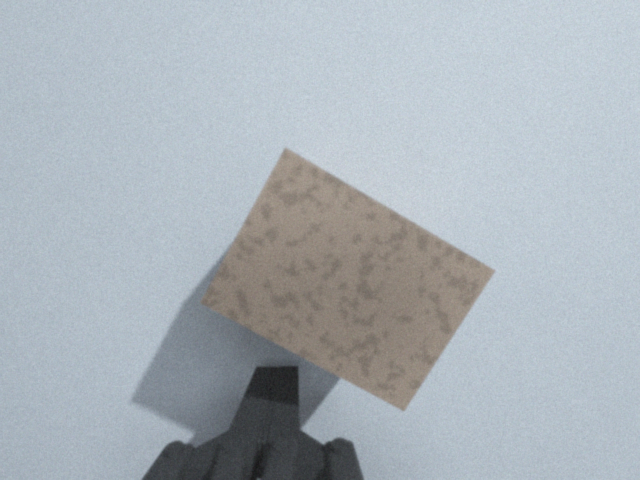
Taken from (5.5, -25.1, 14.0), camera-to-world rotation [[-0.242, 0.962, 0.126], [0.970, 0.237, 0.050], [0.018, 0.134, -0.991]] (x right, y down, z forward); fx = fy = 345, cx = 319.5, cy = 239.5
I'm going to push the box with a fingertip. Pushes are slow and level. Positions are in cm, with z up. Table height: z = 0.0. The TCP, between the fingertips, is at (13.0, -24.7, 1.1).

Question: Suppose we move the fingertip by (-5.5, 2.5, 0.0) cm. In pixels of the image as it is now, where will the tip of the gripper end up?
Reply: (373, 262)

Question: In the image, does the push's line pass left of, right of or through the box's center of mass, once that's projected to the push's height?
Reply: Right of it

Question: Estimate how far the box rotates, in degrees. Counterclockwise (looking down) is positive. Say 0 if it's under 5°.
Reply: 35
